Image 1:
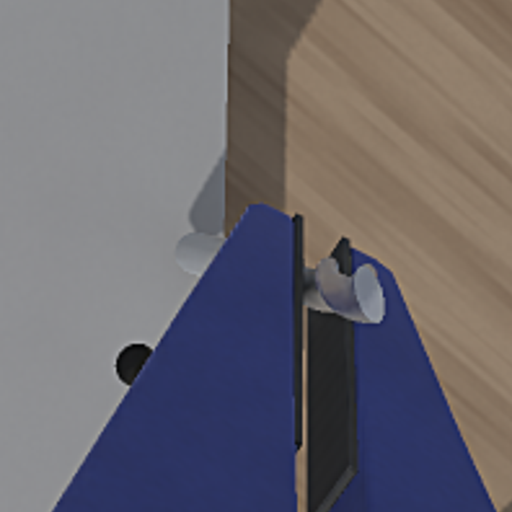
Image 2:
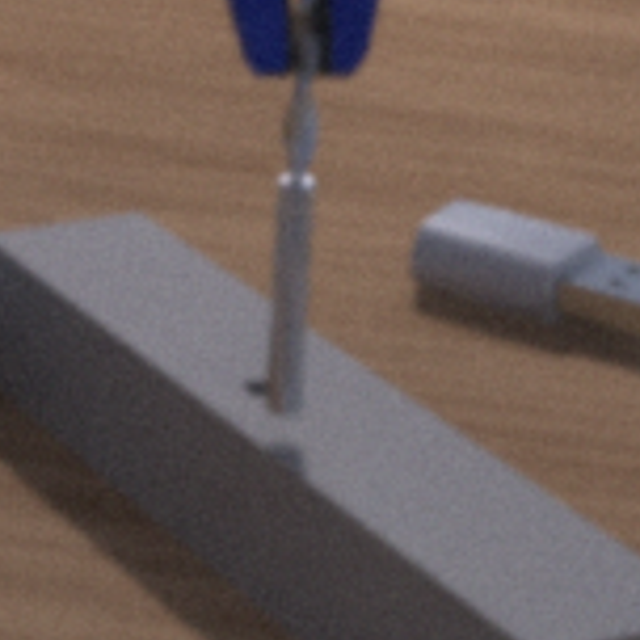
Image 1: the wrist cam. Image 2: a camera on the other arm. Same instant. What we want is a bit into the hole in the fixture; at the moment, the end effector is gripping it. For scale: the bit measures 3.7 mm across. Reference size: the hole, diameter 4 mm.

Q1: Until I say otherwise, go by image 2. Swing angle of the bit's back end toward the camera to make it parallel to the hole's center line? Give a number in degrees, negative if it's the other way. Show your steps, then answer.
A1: Leading end at (283, 410)
30 mm back along its center line: (299, 134)
If it were straight, that would be at (310, 132)
The difference has a component of 2.4 px toward the camera
At about 3.48 px/mm, that's 2.4 / 3.48 = 0.7 mm
Its back end leans asin(0.7 / 30) = 1° that way, so its leading end points away from the camera
=> -1

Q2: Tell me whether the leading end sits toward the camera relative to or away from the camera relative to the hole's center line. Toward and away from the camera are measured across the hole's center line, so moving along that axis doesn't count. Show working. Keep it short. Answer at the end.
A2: Leading end at (283, 410), hole at (262, 388)
Gap along the axis ≈ 2.9 mm
Pushed straight in, it lands at (281, 436)
Its miss has a component of 45.8 px toward the camera
Scale that way ≈ 4.11 px/mm
Offset = 45.8 / 4.11 = 11.1 mm
=> toward

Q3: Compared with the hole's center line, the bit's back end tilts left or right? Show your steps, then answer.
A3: Leading end at (283, 410)
30 mm back along its center line: (299, 134)
If it were straight, that would be at (310, 132)
The difference has a component of 10.8 px left
At about 10.27 px/mm, that's 10.8 / 10.27 = 1.1 mm
Its back end leans asin(1.1 / 30) = 2° that way, so its leading end points right
=> left
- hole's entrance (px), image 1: (137, 365)
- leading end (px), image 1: (194, 252)
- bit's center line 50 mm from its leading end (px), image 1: (343, 288)
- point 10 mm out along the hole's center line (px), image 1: (151, 377)
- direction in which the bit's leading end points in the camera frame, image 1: [-0.18, -0.08, 0.98]
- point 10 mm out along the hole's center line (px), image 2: (270, 300)
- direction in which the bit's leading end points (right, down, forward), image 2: [-0.02, 0.95, 0.32]
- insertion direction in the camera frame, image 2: [-0.05, 0.95, 0.31]
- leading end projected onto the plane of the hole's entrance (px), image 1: (189, 251)
